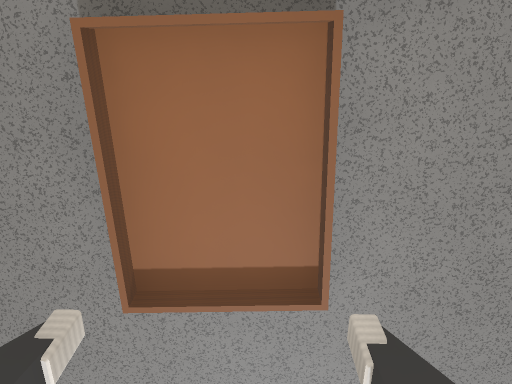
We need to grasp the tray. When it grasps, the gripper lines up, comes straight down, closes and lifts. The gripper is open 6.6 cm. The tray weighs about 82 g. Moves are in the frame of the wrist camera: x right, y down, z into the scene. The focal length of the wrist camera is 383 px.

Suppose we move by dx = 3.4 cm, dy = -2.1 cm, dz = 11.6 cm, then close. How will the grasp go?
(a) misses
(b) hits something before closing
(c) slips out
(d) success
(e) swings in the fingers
d

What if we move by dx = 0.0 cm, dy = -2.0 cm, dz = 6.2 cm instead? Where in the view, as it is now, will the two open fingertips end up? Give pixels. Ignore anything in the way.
[151, 222] and [311, 225]

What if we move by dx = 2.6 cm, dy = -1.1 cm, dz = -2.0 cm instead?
[169, 302] and [504, 308]
